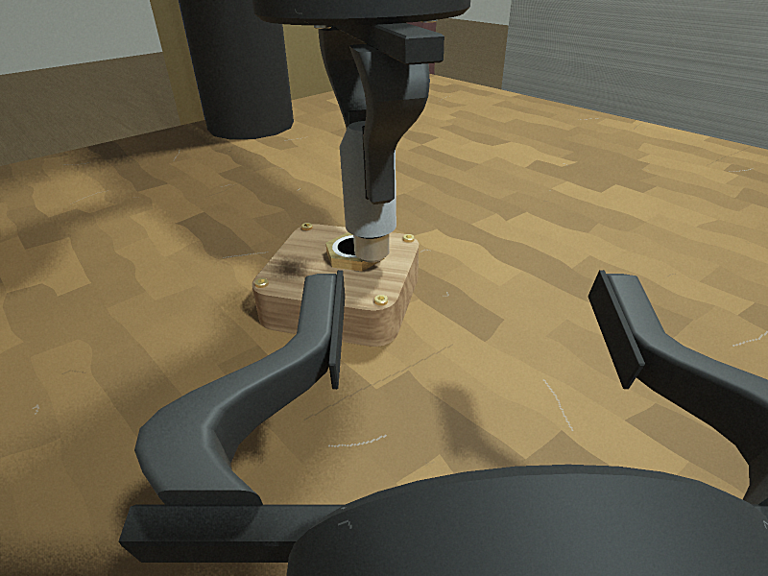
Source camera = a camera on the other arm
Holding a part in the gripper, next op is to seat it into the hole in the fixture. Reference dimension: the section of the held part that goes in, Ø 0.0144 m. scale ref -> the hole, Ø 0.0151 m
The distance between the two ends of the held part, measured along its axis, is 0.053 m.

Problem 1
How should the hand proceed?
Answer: Tilt the part's rear end 2° toward the viewer, pivoting on its bottom. Move the part 7.2 mm to the left and 11.2 mm away from the viewer. Then push it straight in.
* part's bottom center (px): [372, 256]
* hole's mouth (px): [354, 246]
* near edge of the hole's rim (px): [354, 255]
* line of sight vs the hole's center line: 60°
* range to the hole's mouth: 21.7 cm
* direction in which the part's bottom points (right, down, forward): [0.03, 0.84, 0.55]
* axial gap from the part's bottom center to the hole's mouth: 1.3 mm
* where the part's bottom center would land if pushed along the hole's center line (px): [372, 259]
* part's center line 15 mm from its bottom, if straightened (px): [371, 224]
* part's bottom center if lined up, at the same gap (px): [354, 243]
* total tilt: 2°
